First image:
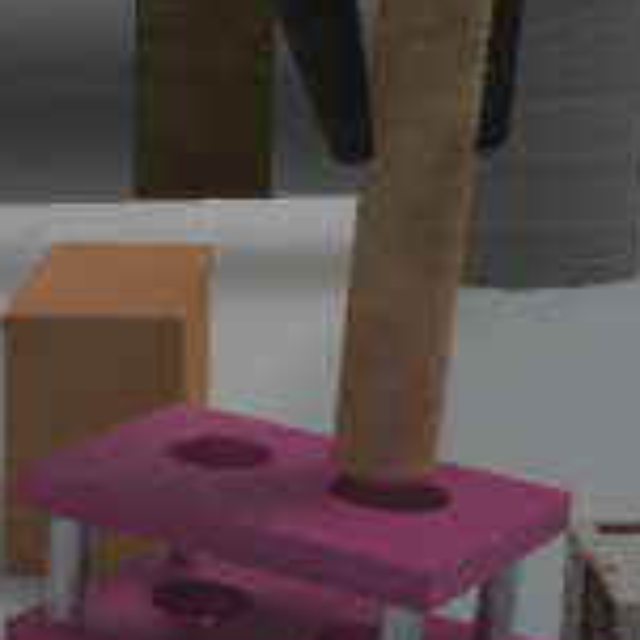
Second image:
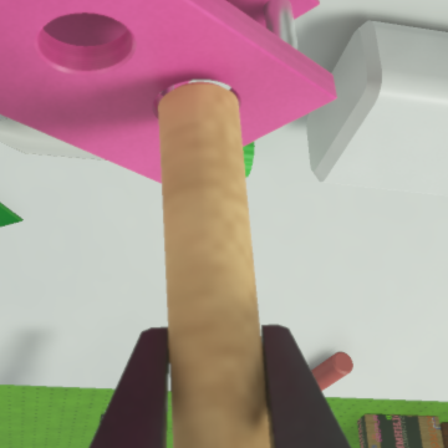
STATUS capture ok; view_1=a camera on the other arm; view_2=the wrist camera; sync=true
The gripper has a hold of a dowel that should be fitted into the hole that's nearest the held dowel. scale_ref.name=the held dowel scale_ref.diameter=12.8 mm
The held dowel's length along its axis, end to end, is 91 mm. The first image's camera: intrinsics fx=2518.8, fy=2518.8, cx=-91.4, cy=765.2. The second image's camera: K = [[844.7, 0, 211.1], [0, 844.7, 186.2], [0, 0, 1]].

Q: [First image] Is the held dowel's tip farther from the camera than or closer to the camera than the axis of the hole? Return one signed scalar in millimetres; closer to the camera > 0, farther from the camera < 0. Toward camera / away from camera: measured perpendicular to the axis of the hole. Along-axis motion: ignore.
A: -3.4

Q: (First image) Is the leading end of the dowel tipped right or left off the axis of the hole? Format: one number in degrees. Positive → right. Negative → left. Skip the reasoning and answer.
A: +1

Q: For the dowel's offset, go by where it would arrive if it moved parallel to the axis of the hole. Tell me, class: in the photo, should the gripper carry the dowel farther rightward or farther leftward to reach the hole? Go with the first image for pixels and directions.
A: It should carry it farther rightward.
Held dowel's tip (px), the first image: [382, 473]
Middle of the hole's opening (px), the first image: [391, 492]
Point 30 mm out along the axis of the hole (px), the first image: [423, 246]
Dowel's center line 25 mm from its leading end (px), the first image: [404, 271]
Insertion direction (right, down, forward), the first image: [-0.05, 0.91, 0.41]
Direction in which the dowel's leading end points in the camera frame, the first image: [-0.03, 0.91, 0.41]
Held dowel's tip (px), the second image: [197, 99]
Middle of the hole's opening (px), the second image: [196, 105]
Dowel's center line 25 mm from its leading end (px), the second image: [207, 242]
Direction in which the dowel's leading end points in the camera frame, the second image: [-0.07, -0.88, 0.47]
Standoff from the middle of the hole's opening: 1.3 mm
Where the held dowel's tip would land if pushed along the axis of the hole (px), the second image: [197, 93]
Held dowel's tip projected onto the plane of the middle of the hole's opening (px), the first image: [380, 483]

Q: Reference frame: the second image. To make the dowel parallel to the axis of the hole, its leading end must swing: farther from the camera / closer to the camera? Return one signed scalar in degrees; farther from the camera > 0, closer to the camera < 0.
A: 0
